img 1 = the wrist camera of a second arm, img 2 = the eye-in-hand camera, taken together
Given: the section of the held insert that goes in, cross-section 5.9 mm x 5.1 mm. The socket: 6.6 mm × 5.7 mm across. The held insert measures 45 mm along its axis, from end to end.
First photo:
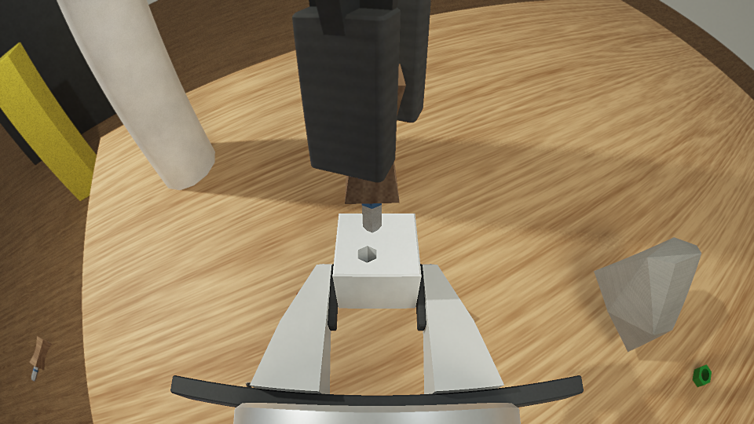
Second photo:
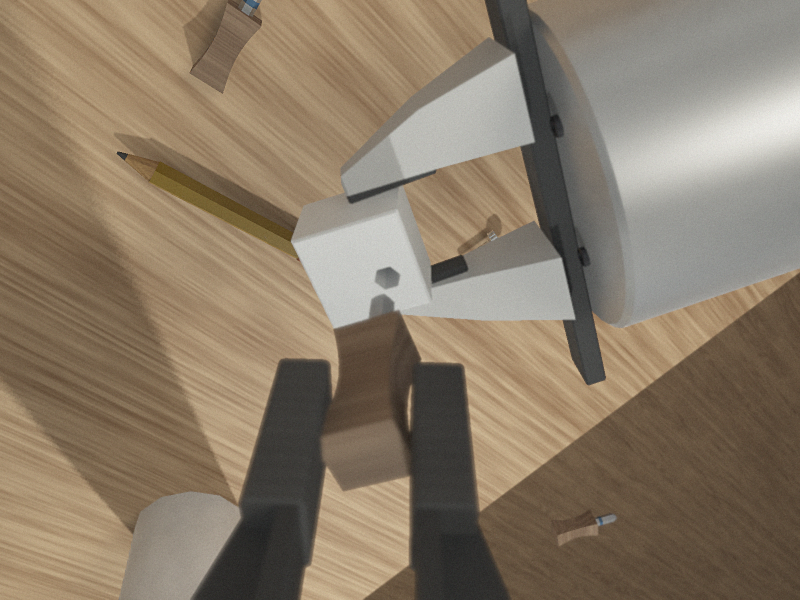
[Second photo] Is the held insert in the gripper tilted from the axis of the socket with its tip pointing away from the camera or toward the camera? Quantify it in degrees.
0°
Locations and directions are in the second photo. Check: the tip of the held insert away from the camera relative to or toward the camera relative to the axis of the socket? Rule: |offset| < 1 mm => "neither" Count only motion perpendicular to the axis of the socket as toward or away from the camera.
toward
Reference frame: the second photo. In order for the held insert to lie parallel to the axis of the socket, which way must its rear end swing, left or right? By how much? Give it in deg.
right, 1°
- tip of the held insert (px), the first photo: [372, 228]
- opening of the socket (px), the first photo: [367, 254]
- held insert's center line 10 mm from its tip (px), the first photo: [371, 201]
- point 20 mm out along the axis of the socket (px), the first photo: [365, 206]
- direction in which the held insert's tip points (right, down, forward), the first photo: [0.00, 0.72, 0.70]
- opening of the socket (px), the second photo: [387, 278]
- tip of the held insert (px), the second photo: [382, 300]
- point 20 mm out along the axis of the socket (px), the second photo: [383, 328]
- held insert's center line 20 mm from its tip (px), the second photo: [376, 357]
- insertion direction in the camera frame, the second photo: [0.02, -0.55, 0.84]
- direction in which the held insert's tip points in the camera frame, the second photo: [0.03, -0.55, 0.83]
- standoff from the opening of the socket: 11.7 mm
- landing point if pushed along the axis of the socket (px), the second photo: [385, 272]
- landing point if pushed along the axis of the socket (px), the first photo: [372, 254]
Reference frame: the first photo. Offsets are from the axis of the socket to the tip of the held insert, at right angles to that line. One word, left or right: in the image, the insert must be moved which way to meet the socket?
left
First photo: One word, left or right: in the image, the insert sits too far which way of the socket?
right
